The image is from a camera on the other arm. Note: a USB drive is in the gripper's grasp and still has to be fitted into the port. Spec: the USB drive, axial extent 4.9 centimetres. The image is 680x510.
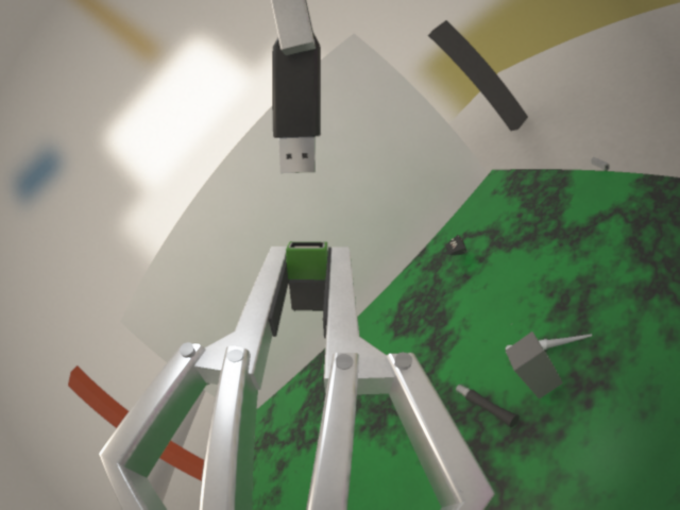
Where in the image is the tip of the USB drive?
(298, 172)
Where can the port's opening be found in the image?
(306, 244)
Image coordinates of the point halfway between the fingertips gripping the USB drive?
(303, 56)
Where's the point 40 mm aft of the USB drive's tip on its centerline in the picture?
(296, 57)
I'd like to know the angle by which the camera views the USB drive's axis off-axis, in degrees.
82°
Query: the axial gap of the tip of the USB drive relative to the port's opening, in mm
29 mm
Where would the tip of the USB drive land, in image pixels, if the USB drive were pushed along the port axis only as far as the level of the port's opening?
(302, 249)
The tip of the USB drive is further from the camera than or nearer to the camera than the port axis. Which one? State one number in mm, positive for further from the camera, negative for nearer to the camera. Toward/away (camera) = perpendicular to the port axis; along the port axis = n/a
-4
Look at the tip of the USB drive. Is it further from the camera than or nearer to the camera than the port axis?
nearer
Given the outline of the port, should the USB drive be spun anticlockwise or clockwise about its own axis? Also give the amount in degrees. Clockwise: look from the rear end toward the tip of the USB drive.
0°
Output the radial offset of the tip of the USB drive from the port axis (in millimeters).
4 mm
